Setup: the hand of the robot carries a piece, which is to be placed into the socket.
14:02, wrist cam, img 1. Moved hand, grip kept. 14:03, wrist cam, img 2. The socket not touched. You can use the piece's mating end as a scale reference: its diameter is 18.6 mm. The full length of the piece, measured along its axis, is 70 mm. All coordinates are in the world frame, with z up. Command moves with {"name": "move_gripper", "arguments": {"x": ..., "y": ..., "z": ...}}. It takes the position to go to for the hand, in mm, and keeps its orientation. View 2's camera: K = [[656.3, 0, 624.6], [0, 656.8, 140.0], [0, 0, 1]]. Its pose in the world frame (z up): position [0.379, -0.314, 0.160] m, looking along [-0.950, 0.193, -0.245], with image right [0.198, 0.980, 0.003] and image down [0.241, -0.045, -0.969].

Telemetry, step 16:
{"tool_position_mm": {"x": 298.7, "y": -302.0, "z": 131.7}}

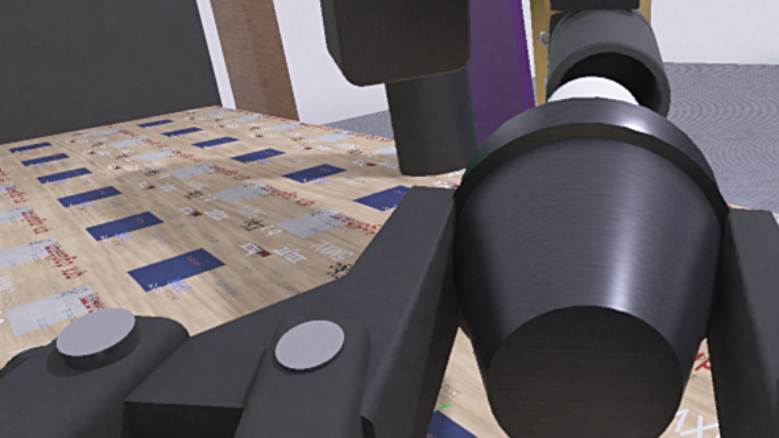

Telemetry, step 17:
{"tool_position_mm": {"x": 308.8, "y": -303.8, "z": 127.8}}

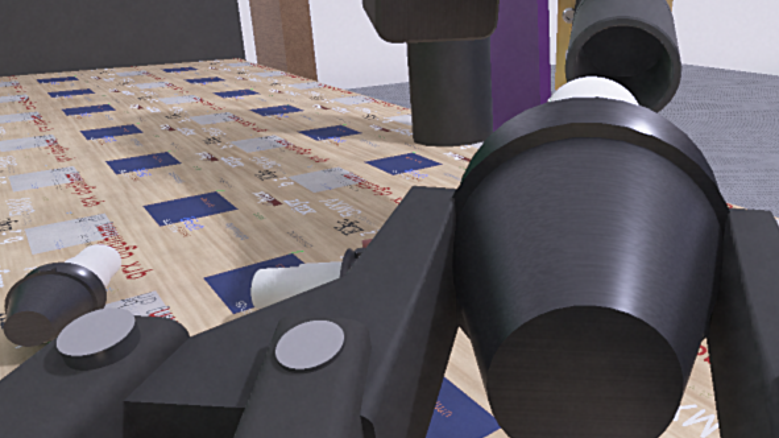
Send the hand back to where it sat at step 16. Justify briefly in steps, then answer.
Now at {"x": 308.8, "y": -303.8, "z": 127.8}
Move by {"x": -10.1, "y": 1.8, "z": 3.9}
x: 308.8 - 10.1 = 298.7
y: -303.8 + 1.8 = -302.0
z: 127.8 + 3.9 = 131.7
Answer: {"name": "move_gripper", "arguments": {"x": 298.7, "y": -302.0, "z": 131.7}}
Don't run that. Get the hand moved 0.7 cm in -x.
{"name": "move_gripper", "arguments": {"x": 301.8, "y": -303.8, "z": 127.8}}
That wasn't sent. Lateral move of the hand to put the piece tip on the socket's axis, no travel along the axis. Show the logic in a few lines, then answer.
Now at {"x": 308.8, "y": -303.8, "z": 127.8}
Move by {"x": 2.4, "y": 5.3, "z": 4.4}
x: 308.8 + 2.4 = 311.2
y: -303.8 + 5.3 = -298.5
z: 127.8 + 4.4 = 132.2
Answer: {"name": "move_gripper", "arguments": {"x": 311.2, "y": -298.5, "z": 132.2}}
